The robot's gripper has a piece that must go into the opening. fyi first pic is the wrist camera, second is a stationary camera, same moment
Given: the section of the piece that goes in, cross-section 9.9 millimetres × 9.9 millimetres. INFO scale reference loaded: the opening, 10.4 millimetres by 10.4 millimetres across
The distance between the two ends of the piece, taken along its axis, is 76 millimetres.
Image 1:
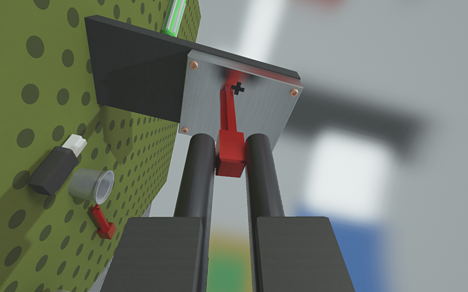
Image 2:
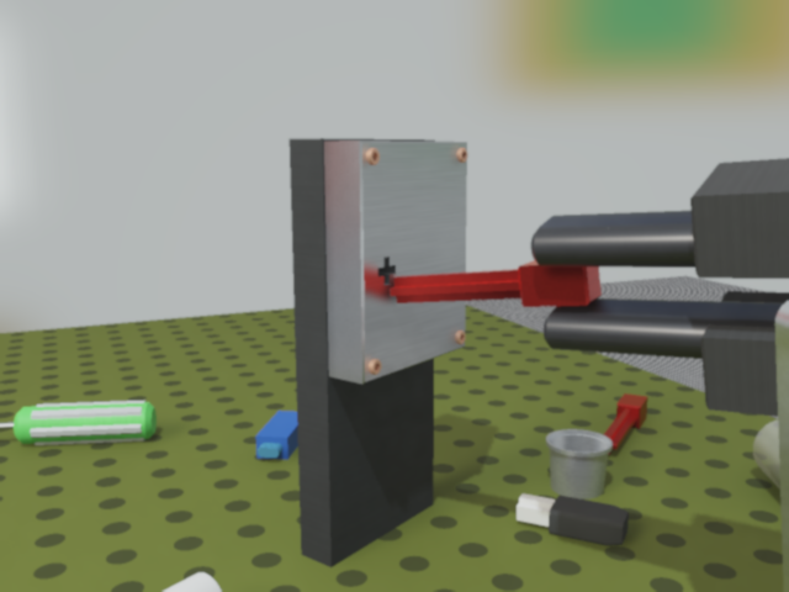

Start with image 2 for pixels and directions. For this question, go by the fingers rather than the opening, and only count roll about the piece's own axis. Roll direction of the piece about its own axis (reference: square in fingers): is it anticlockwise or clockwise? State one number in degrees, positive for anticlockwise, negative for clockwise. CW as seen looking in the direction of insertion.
-12
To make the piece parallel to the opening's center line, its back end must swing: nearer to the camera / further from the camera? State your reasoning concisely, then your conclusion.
If it were straight, the piece would be seen about 53° from end-on
It's seen about 57° from end-on
Its back end leans 57 - 53 = 4° further from the camera, so its tip points nearer to the camera
Answer: nearer
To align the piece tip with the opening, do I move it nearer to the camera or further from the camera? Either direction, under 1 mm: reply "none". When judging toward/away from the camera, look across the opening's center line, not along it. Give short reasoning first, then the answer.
Image 2: tip at [396, 289], opening at [387, 270]
Image 1: tip at [226, 91], opening at [237, 88]
Let g be the gap along the axis, d the offset away from image 2's camera, and s the offset downward in image 2
s ≈ 6.5 mm
In image 2 it looks 4.3 mm out along the axis: 0.79 g + 0.62 d - 0.01 s = 4.3
In image 1 it looks 3.2 mm out along the axis: 0.38 g + 0.86 d - 0.35 s = 3.2
Solving: g = 0.8 mm, d = 6.0 mm
Answer: nearer
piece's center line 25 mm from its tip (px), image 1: [227, 111]
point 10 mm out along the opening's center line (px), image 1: [237, 94]
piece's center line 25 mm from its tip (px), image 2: [455, 286]
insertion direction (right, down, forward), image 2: [-0.79, -0.11, 0.61]
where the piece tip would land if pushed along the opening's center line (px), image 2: [394, 289]
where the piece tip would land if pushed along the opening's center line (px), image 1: [226, 91]
